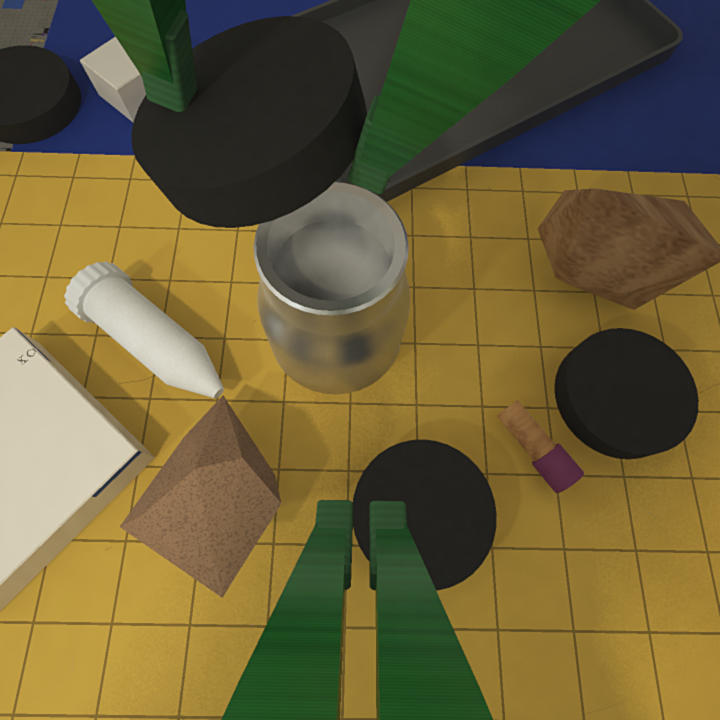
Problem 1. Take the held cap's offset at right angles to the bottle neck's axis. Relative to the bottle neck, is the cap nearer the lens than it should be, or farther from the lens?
Farther

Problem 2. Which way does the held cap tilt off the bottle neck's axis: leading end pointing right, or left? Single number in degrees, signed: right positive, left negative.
14.5

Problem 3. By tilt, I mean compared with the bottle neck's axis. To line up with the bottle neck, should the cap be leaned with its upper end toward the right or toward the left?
Its upper end should be leaned toward the right.

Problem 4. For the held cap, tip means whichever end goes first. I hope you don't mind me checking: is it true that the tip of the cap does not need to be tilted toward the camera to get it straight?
Yes

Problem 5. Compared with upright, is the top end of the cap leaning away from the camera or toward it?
away
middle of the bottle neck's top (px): [331, 243]
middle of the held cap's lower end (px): [261, 140]
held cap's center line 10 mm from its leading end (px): [244, 107]
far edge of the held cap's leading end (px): [258, 73]
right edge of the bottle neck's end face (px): [404, 234]
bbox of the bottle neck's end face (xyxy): [256, 182, 405, 310]
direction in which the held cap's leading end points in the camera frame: [0.24, 0.41, 0.88]
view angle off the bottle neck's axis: 33.3°
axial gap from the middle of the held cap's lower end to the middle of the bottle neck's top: 38.2 mm
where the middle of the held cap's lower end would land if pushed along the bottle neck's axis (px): [280, 227]
